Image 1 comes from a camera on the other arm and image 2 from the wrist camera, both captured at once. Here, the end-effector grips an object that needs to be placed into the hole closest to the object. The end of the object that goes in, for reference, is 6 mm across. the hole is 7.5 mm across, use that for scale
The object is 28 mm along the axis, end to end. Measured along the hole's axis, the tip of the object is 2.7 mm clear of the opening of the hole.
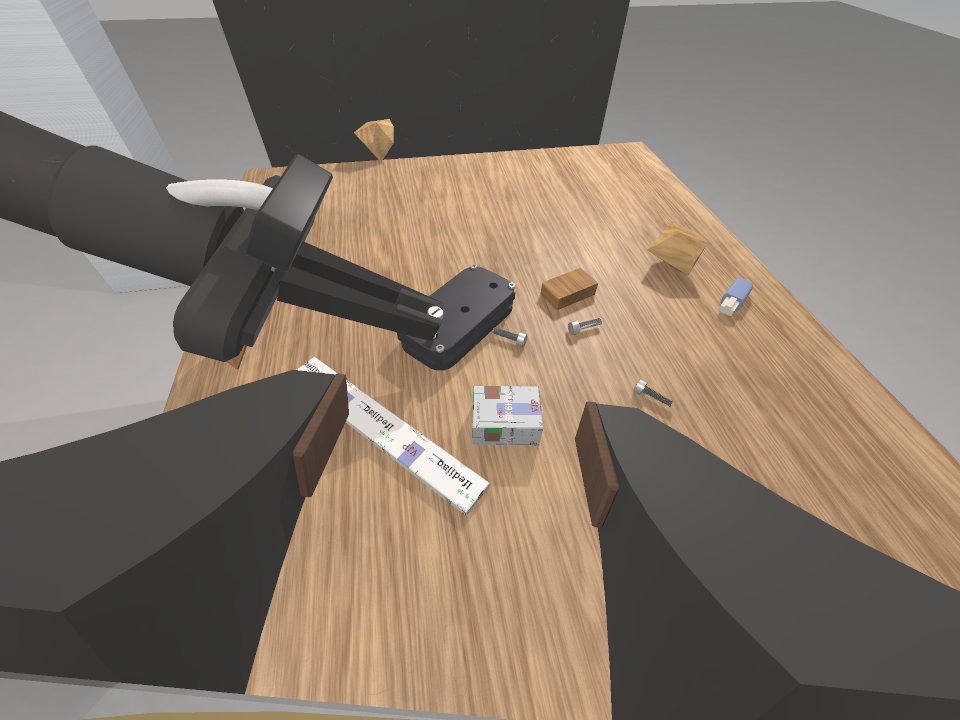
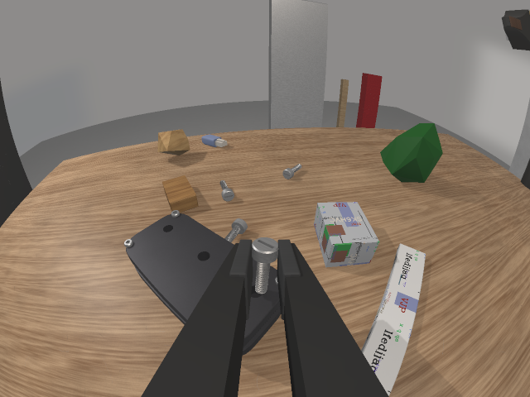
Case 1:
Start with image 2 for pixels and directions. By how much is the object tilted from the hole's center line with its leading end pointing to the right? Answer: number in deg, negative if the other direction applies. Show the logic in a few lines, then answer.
Leading end at (260,289)
20 mm back along its center line: (264,258)
If it were straight, that would be at (260,264)
The difference has a component of 4.2 px to the right
At about 2.35 px/mm, that's 4.2 / 2.35 = 1.8 mm
Its rear end leans asin(1.8 / 20) = 5° that way, so its leading end points to the left
Answer: -5
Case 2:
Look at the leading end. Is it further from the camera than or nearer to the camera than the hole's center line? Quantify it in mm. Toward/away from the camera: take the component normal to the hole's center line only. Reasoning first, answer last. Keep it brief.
Image 2: leading end at (260,289), hole at (255,291)
Image 1: leading end at (431,336), hole at (433,336)
Let g be the gap along the axis, d the offset away from image 2's camera, and s the offset to the right in image 2
s ≈ 2.7 mm
In image 2 it looks 0.7 mm out along the axis: 0.53 g + 0.84 d - 0.02 s = 0.7
In image 1 it looks 0.0 mm out along the axis: 0.69 g - 0.08 d - 0.72 s = 0.0
Solving: g = 2.7 mm, d = -0.8 mm
Answer: Nearer, 0.8 mm
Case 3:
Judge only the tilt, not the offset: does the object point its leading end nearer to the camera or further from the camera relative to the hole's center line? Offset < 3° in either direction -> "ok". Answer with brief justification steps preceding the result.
Leading end at (260,289)
20 mm back along its center line: (264,258)
If it were straight, that would be at (260,264)
The difference has a component of 5.9 px further from the camera
At about 1.78 px/mm, that's 5.9 / 1.78 = 3.3 mm
Its rear end leans asin(3.3 / 20) = 9° that way, so its leading end points nearer to the camera
Answer: Nearer
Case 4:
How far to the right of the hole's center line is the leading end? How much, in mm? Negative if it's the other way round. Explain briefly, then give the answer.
Leading end at (260,289), hole at (255,291)
Gap along the axis ≈ 2.7 mm
Pushed straight in, it lands at (261,292)
Its miss has a component of 5.5 px to the right
Scale that way ≈ 2.02 px/mm
Offset = 5.5 / 2.02 = 2.7 mm
Answer: 2.7
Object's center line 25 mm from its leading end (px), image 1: (435,314)
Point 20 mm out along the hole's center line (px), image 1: (431,317)
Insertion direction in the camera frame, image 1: [-0.01, 0.65, 0.76]
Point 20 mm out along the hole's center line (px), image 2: (254,267)
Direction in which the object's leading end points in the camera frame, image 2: [-0.08, 0.91, 0.41]
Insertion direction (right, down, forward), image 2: [0.00, 0.83, 0.56]
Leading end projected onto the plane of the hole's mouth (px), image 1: (432,338)
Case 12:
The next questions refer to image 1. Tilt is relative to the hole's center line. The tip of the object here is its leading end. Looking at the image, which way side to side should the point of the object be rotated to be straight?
Right
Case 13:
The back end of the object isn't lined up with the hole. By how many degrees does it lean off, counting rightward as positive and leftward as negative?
+9°
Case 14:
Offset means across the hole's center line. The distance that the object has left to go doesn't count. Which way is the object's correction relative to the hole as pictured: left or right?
Right
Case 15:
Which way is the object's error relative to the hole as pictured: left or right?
Left
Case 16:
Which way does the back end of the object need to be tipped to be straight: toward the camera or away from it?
The back end needs to be tipped away from the camera.
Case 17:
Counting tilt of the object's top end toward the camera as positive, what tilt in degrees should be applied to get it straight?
-6°
